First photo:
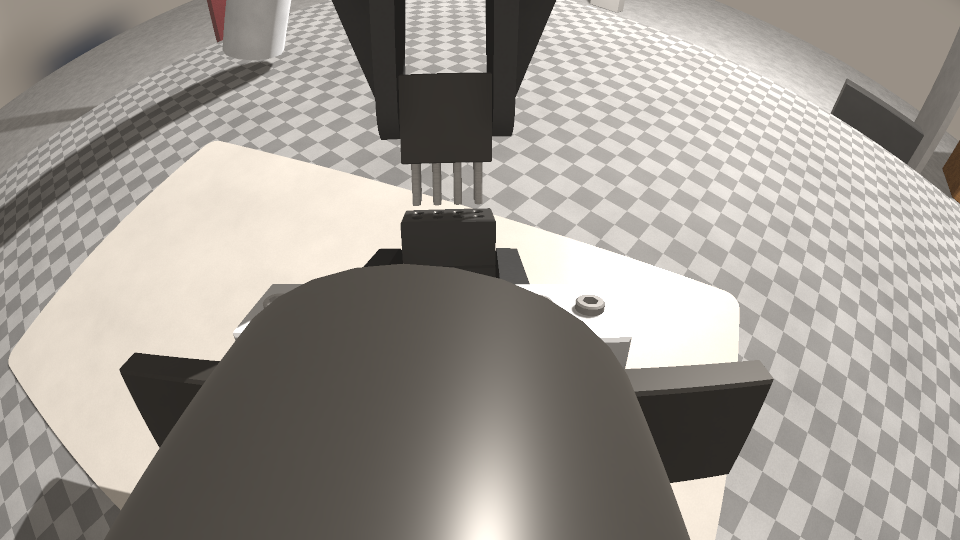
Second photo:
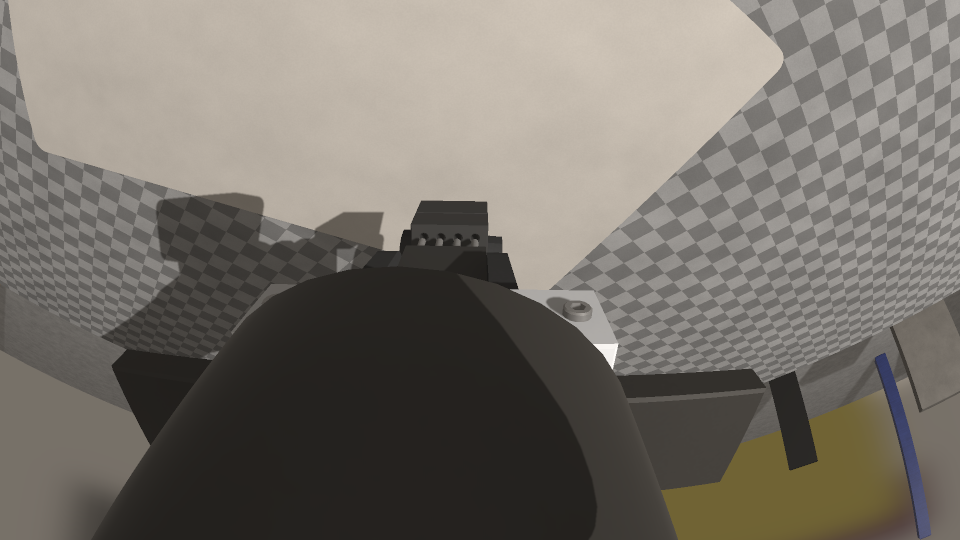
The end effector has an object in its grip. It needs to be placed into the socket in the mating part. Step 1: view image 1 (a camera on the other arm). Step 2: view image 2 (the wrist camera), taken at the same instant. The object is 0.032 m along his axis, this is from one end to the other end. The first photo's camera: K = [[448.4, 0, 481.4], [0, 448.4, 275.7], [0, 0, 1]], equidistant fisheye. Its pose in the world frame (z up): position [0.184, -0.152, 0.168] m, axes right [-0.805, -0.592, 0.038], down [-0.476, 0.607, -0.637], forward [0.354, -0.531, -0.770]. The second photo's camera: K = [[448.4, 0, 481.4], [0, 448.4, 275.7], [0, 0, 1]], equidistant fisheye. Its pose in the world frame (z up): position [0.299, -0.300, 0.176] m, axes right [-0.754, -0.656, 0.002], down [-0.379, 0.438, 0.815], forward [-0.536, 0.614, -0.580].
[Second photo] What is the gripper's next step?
It's lined up and straight, so guide it straight in.
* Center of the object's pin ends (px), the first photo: (447, 202)
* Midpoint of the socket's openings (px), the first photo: (448, 214)
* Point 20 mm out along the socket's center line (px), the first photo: (446, 135)
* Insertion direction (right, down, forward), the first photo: [0.01, 0.93, 0.37]
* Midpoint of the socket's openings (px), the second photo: (449, 245)
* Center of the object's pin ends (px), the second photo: (448, 249)
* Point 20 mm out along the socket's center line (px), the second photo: (444, 274)
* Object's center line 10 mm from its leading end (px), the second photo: (446, 263)
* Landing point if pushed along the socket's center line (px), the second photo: (449, 245)
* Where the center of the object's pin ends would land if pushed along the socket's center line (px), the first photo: (448, 214)

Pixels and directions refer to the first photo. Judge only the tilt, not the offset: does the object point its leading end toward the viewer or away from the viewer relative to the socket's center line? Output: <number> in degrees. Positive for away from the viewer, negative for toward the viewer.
0
